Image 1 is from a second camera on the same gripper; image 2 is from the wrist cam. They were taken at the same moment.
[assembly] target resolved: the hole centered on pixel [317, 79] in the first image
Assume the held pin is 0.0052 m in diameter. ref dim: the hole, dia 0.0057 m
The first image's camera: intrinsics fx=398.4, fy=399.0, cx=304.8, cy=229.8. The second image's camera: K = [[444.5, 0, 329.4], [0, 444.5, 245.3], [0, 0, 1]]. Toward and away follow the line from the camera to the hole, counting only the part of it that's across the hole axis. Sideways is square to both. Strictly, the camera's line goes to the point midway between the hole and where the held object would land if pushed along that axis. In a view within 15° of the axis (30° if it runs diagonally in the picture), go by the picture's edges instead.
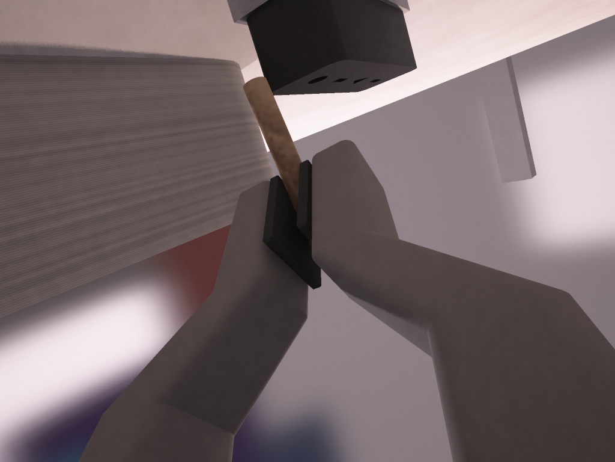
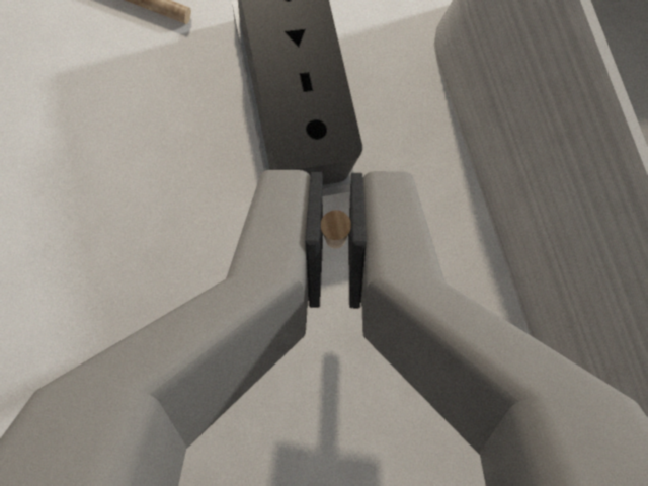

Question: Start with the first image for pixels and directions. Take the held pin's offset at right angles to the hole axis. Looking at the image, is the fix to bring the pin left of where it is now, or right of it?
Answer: The fix is to bring it right.
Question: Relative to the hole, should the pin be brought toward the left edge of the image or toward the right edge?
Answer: It should be brought toward the right edge.
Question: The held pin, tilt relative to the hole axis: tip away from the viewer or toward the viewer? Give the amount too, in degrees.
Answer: 9° away
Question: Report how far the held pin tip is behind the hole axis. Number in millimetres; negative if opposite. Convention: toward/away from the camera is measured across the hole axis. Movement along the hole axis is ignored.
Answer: -26
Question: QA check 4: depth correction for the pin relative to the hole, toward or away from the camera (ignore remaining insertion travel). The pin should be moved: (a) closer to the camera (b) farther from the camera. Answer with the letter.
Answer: b
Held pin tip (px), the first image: (254, 83)
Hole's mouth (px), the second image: (316, 129)
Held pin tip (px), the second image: (335, 238)
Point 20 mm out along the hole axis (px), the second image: (326, 92)
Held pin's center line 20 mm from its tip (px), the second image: (335, 232)
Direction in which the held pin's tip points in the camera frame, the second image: [0.01, 0.05, 1.00]
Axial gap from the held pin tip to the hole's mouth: 2 mm
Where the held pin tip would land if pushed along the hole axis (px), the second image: (334, 239)
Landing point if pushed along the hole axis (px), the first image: (252, 76)
